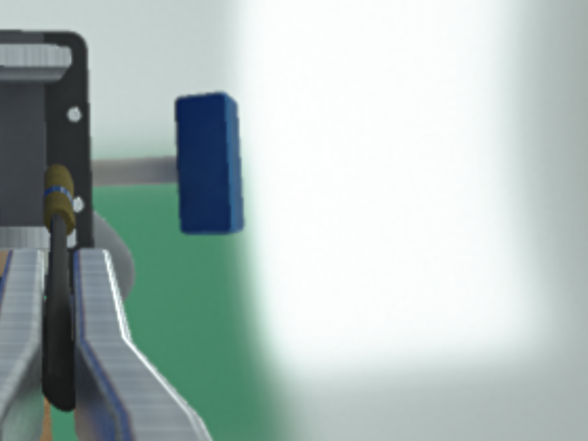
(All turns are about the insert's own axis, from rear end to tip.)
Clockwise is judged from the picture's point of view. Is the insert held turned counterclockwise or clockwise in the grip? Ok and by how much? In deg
19° counterclockwise
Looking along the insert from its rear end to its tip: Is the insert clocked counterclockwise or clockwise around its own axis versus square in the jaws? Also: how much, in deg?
19° counterclockwise
